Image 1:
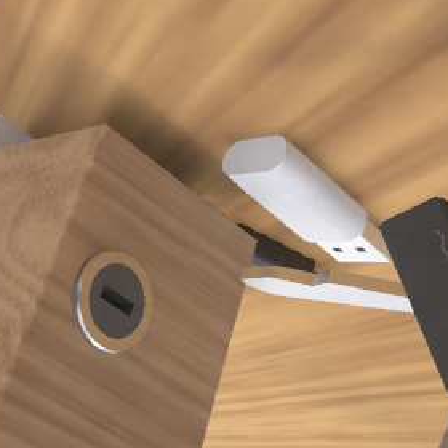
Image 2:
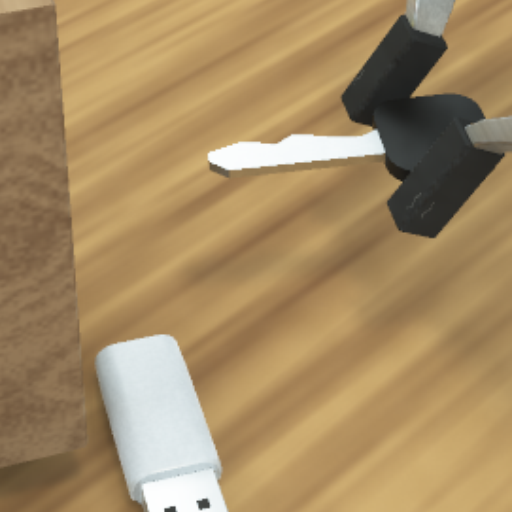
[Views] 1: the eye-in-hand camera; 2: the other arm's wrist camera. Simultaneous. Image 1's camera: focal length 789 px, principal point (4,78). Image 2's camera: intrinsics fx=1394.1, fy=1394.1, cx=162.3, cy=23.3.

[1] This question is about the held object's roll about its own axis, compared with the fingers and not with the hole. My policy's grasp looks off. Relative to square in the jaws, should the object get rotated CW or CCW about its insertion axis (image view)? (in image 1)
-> CCW

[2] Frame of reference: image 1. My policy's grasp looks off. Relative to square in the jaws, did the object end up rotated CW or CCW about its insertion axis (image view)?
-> CW

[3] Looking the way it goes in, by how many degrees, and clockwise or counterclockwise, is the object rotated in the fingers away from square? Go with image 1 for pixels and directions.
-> It's rotated 4° clockwise away from square.

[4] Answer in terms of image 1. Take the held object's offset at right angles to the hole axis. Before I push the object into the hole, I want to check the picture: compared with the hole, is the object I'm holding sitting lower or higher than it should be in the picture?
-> higher

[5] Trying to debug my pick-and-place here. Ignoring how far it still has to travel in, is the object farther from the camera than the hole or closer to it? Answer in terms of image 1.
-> Farther

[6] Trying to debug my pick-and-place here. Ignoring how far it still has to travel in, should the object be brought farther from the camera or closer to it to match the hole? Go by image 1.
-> Closer

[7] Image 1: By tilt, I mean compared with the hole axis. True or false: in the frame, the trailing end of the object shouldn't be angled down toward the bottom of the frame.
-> True

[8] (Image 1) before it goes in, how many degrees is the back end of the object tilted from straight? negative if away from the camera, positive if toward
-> -8°

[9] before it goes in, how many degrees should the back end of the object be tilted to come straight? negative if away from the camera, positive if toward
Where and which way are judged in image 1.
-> +8°
